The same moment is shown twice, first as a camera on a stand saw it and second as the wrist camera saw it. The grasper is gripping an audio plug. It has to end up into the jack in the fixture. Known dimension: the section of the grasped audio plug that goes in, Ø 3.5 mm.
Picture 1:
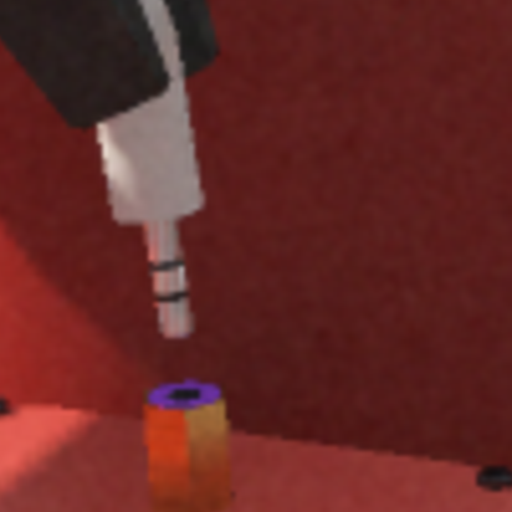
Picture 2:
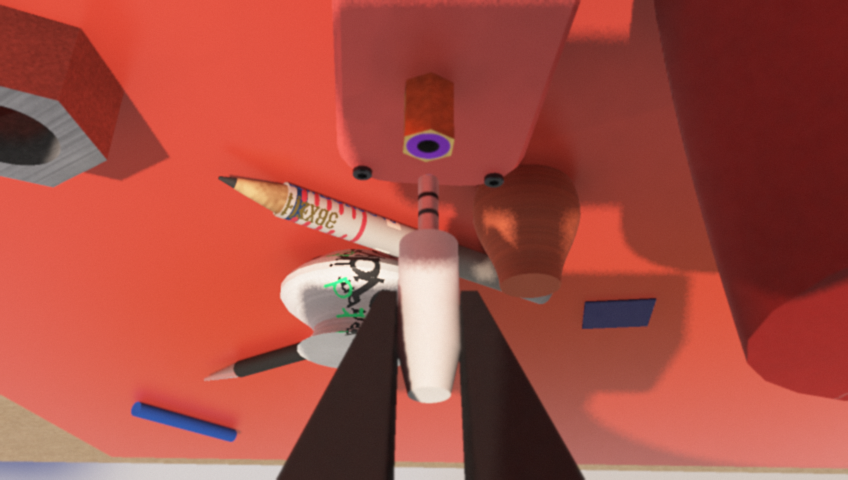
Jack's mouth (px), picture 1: [184, 395]
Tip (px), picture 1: [178, 334]
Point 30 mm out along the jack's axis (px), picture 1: [166, 129]
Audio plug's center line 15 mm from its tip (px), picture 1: [156, 201]
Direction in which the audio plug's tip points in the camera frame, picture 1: [0.13, 0.93, 0.35]
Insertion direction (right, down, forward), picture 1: [0.04, 0.92, 0.40]
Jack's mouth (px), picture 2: [428, 146]
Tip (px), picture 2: [428, 178]
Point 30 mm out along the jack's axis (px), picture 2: [426, 300]
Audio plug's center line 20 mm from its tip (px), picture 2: [428, 276]
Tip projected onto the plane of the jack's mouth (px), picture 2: [428, 145]
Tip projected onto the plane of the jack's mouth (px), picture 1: [182, 394]
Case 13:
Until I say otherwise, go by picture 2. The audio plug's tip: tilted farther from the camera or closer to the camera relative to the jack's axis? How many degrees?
6° farther
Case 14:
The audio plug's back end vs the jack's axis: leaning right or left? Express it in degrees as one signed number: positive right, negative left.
1
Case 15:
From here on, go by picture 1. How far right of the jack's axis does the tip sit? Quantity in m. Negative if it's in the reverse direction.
-0.0002
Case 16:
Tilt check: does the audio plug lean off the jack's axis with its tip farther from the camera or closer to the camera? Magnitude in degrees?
3° closer
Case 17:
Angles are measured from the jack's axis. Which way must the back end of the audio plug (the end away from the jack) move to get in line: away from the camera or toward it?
Toward it
